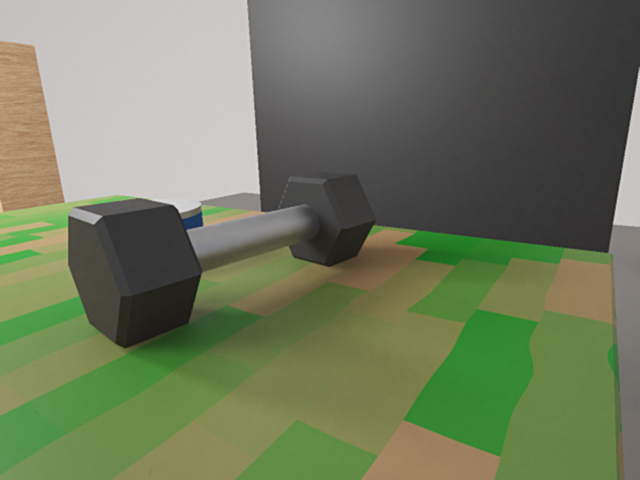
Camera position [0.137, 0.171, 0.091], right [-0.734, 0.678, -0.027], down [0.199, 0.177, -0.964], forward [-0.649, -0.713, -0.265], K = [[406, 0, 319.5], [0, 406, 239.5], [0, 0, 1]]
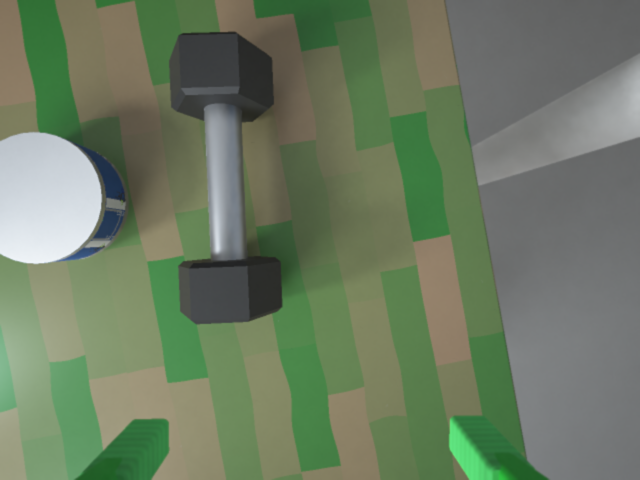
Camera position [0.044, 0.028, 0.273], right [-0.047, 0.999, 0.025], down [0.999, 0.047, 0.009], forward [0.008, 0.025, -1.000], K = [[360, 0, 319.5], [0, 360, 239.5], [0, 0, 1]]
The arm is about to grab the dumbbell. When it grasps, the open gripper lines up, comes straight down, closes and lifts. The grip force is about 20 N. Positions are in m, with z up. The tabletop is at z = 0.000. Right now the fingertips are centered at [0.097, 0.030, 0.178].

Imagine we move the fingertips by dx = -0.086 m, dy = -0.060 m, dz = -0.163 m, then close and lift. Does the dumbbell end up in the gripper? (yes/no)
yes

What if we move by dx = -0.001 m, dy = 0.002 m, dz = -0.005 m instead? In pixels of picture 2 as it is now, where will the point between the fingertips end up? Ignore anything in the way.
[319, 421]

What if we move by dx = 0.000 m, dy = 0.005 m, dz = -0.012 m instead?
[326, 412]

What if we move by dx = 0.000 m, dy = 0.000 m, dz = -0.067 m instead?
[310, 353]

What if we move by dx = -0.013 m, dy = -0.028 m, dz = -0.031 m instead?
[231, 347]

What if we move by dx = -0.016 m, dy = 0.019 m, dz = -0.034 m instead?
[365, 340]

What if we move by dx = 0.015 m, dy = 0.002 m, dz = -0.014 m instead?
[313, 459]

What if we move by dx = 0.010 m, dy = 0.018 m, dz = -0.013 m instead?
[368, 445]
